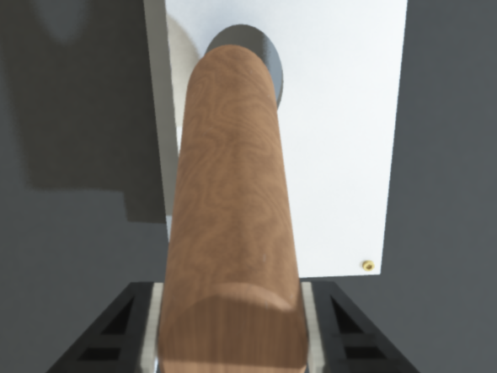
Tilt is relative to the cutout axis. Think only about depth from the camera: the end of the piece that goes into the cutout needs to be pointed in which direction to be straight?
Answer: Away from the camera

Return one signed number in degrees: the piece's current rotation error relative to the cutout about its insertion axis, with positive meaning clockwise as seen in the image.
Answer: 2

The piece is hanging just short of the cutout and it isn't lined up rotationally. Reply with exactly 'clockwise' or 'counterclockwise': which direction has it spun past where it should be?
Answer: clockwise

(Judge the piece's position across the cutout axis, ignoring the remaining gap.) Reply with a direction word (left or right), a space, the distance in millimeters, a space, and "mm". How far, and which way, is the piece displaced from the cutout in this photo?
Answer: left 4.3 mm

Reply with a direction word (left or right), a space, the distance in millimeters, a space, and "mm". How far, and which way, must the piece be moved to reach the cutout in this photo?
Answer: right 4.3 mm
